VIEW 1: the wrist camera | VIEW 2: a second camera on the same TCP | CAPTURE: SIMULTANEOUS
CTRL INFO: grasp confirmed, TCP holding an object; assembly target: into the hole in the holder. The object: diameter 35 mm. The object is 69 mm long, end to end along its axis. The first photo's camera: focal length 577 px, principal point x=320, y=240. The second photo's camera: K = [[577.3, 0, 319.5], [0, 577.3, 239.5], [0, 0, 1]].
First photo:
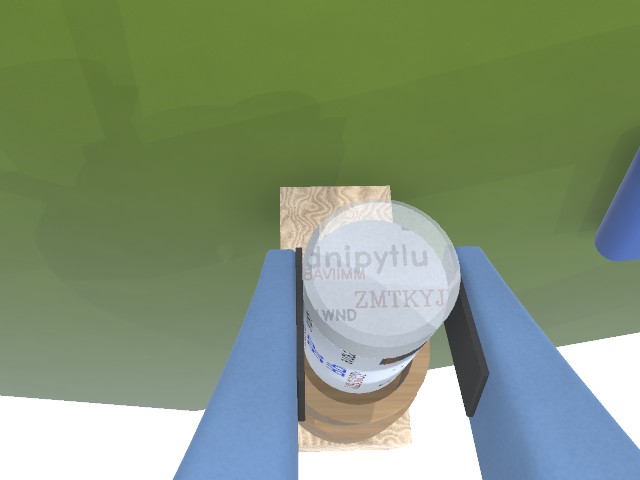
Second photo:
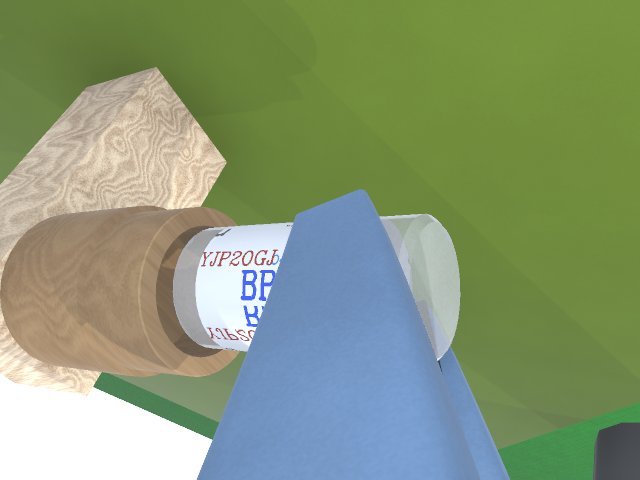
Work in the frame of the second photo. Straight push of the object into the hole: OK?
Yes. It's lined up and straight, so push it straight in.
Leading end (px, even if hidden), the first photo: x=356, y=339
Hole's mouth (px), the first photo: x=355, y=344
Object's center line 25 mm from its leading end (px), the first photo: x=363, y=319
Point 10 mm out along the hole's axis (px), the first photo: x=358, y=337
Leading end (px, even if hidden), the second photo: x=213, y=287
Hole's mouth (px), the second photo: x=206, y=290
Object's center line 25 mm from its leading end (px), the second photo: x=281, y=288
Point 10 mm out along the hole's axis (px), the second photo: x=232, y=291
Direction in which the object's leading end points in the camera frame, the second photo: [-0.84, 0.04, 0.54]
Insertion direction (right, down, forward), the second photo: [-0.84, 0.04, 0.54]
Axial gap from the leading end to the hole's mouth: 2 mm
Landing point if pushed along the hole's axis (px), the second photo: x=208, y=287
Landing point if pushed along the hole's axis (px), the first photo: x=355, y=340
